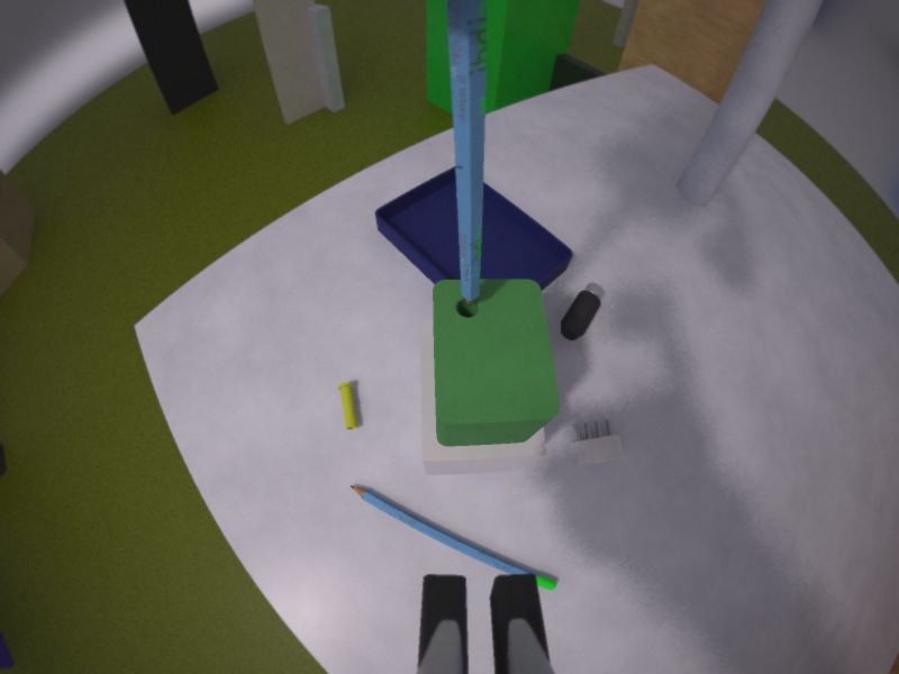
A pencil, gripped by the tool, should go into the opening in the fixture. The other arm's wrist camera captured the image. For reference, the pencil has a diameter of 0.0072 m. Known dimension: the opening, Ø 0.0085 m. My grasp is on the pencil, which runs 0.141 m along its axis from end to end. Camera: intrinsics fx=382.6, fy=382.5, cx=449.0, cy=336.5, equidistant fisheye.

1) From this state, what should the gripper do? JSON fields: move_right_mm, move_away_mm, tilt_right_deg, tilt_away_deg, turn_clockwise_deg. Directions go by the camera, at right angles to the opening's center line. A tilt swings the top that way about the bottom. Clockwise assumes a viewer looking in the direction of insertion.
{"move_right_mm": -0.7, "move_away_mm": -0.4, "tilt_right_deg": 4, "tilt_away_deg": 5, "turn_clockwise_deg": 0}

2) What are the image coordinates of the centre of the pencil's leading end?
(470, 304)

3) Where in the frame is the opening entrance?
(467, 306)

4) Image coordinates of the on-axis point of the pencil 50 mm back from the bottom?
(469, 223)

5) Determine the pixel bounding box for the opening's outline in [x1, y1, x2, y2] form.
[456, 297, 478, 316]

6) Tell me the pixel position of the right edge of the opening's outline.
(478, 308)

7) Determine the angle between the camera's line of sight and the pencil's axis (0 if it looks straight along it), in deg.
26 degrees

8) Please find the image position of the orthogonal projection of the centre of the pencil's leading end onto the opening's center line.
(468, 305)

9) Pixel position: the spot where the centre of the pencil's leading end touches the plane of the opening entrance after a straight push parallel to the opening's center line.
(469, 306)
